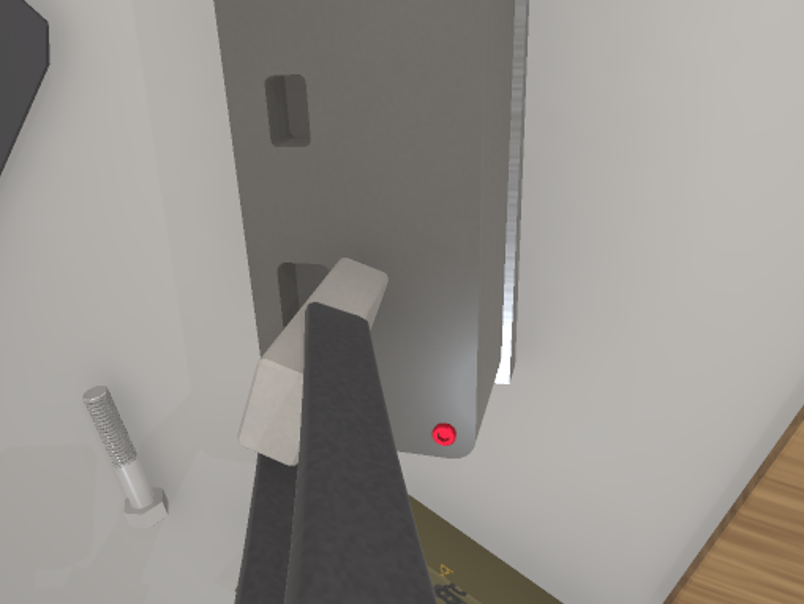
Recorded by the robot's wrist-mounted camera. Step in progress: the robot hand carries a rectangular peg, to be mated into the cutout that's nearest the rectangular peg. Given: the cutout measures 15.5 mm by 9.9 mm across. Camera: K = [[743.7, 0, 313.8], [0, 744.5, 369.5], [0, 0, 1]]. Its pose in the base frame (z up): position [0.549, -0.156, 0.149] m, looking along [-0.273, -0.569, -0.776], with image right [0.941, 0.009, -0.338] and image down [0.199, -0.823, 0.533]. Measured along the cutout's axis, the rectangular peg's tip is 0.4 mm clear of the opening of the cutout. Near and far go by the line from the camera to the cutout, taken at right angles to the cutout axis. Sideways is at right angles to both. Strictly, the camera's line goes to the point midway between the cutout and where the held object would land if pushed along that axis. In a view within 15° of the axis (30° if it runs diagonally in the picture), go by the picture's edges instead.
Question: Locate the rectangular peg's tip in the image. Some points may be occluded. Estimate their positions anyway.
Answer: (353, 301)

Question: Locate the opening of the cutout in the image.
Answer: (306, 304)

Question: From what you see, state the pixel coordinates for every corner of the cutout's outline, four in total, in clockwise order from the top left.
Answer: (275, 262), (329, 264), (335, 346), (284, 341)

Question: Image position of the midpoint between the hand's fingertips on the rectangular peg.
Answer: (314, 358)

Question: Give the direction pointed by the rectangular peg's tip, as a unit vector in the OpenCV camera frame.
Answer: [0.31, -0.47, 0.83]

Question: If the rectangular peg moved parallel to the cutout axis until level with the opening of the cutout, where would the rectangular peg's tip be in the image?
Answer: (354, 300)

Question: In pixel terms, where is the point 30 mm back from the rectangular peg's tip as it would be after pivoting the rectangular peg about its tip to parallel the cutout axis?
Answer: (288, 385)

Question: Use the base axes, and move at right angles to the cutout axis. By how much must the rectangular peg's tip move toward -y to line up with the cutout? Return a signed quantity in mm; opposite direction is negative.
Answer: 2.6

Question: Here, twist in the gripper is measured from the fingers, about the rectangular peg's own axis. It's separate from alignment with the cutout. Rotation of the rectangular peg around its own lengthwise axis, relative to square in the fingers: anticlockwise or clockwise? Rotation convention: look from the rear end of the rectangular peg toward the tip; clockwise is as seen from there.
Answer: Anticlockwise

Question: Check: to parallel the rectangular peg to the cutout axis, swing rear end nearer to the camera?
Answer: No

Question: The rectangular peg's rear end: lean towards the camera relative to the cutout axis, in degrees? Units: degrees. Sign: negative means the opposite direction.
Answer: 2

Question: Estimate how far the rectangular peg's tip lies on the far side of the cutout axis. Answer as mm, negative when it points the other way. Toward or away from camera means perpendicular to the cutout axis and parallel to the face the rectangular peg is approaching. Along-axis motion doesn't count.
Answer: -7.0

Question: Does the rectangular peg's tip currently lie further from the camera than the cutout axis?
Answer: No

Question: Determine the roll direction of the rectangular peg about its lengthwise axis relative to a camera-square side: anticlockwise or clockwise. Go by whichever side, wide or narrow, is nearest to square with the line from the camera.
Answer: Anticlockwise

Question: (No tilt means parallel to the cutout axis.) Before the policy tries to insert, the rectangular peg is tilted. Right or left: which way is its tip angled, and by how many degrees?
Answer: Left, 2 degrees

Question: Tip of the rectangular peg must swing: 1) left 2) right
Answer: 2

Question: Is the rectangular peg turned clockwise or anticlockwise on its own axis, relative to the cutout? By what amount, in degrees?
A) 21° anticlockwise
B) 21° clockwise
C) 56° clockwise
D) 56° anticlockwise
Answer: B

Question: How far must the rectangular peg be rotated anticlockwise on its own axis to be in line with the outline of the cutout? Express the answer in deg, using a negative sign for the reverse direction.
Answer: 21

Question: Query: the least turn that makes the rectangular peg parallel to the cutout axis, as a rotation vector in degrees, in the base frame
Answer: [0, -2, 0]

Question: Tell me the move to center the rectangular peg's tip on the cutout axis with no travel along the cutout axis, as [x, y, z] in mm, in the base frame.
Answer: [-8.8, -2.6, 0.1]

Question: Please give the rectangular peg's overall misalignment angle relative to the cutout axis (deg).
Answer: 2°

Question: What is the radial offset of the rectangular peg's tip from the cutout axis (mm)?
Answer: 9.2 mm
